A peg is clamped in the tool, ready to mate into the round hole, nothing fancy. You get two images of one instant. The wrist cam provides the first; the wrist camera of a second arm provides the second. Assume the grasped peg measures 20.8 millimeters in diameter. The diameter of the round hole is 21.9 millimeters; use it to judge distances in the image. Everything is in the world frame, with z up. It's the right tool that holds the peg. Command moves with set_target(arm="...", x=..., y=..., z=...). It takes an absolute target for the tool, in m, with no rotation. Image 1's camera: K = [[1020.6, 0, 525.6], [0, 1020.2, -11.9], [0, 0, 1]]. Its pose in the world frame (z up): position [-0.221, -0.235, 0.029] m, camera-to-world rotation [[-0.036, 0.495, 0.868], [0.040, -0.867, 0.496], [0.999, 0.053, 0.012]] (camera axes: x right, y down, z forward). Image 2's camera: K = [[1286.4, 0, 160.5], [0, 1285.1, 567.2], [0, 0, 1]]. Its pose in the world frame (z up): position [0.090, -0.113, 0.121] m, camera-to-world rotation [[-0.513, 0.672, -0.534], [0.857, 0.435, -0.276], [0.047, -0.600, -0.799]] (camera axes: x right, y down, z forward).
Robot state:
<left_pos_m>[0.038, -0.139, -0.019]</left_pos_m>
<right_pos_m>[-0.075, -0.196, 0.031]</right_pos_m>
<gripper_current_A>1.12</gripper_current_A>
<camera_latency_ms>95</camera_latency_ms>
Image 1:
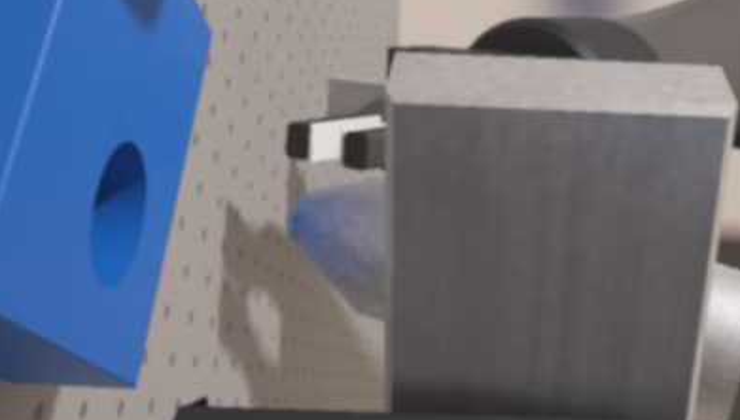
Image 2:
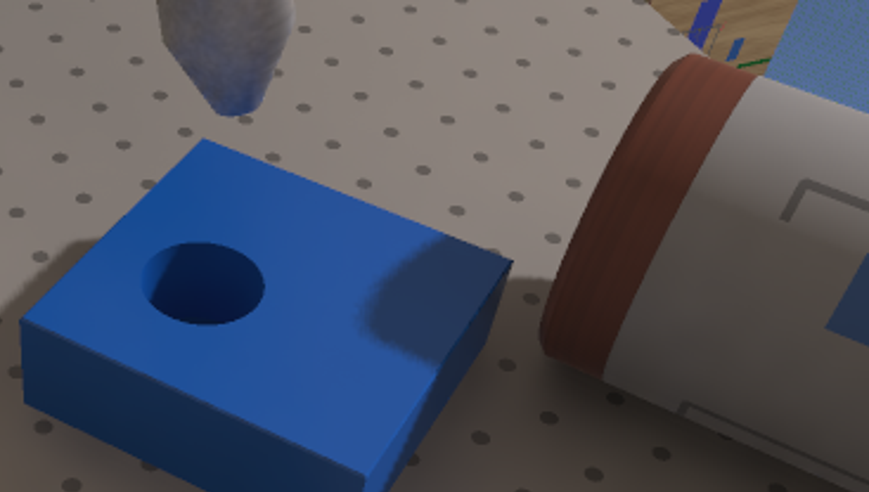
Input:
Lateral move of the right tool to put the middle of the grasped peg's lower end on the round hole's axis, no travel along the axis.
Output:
set_target(arm="right", x=-0.066, y=-0.195, z=0.031)

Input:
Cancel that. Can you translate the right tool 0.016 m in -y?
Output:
set_target(arm="right", x=-0.075, y=-0.212, z=0.031)
